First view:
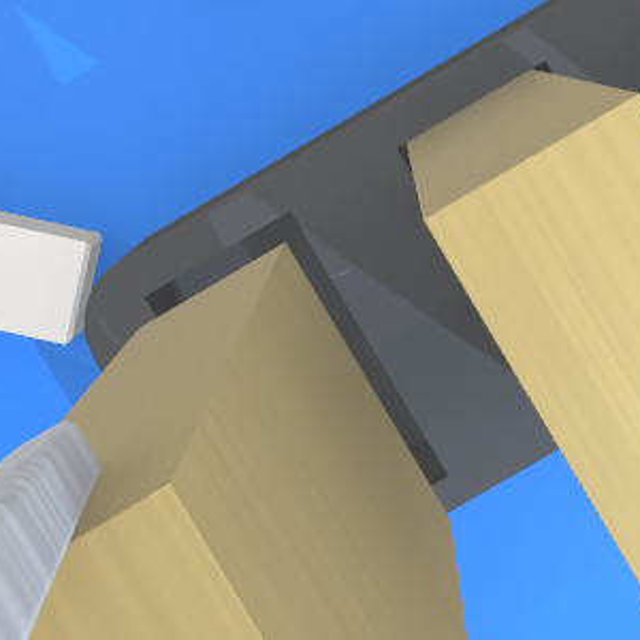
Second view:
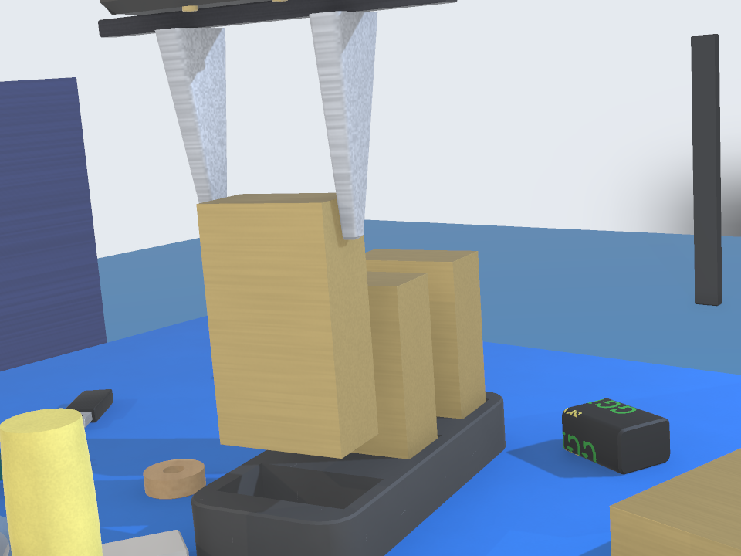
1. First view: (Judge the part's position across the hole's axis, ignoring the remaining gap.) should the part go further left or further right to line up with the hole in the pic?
further left
